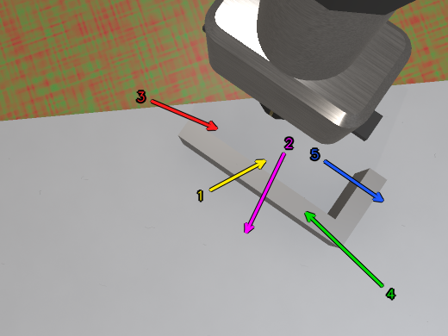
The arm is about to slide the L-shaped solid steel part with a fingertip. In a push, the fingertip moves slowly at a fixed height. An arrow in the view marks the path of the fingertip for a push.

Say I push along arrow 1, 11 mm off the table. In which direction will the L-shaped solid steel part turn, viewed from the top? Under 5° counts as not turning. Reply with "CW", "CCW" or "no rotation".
CW
